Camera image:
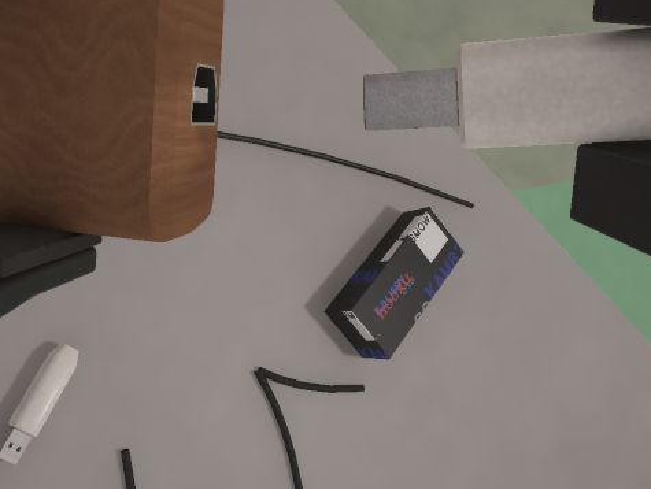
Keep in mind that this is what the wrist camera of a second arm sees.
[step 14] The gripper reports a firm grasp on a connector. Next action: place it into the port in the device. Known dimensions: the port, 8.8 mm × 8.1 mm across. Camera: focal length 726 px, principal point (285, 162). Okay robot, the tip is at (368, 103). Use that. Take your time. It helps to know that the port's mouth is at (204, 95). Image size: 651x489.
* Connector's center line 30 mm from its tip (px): (611, 87)
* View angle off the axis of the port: 67 degrees
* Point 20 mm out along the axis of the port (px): (337, 103)
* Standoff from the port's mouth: 0.025 m
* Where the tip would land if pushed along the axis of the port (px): (195, 93)
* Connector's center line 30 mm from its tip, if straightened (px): (610, 118)
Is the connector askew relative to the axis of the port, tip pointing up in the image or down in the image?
Down
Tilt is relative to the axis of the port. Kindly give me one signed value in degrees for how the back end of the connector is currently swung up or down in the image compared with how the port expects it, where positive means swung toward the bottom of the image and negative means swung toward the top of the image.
-7°
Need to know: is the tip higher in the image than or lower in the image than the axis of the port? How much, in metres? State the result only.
0.000 m
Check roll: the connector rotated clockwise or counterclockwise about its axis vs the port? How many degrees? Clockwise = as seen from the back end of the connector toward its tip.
0 degrees
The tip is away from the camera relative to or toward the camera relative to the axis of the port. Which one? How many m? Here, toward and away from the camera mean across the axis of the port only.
Toward, 0.003 m
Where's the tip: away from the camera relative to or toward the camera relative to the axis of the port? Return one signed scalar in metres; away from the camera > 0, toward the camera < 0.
-0.003
